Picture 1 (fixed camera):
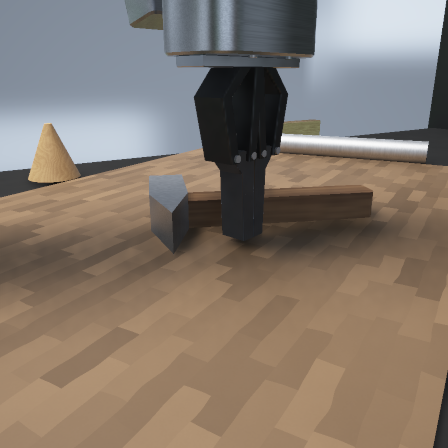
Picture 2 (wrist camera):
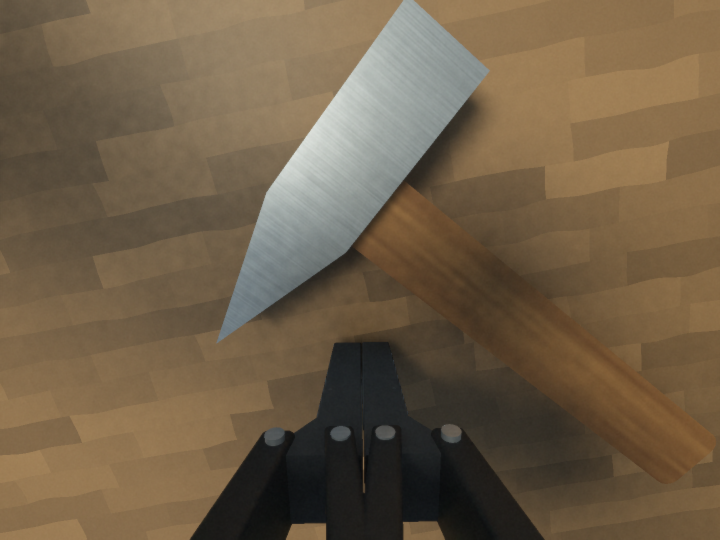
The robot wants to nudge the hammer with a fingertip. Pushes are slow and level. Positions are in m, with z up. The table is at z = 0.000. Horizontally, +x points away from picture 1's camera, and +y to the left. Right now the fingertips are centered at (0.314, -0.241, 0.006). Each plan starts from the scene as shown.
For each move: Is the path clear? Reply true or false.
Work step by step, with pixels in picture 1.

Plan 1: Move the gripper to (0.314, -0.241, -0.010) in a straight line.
Path of the gripper's tip: (242, 233) to (242, 255)
Height above the table: 0.006 m to -0.010 m
After 0.007 m, a finger hits the table at (241, 236).
Answer: false

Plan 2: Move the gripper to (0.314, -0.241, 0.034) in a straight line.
Path of the gripper's tip: (242, 233) to (242, 193)
Height above the table: 0.006 m to 0.034 m
Nothing is in the way.
Answer: true
